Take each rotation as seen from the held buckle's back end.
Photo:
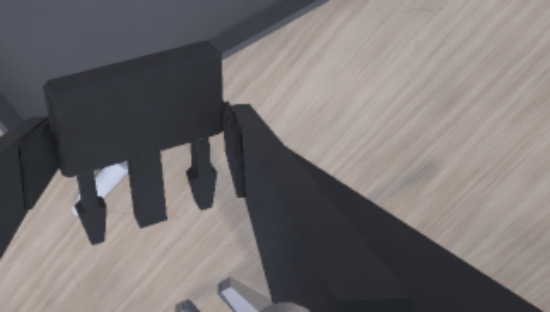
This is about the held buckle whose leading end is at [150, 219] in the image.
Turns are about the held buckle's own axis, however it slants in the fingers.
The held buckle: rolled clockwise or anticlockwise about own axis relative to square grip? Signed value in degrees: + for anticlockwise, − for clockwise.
20.5

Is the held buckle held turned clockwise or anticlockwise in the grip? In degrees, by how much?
20.5 degrees anticlockwise
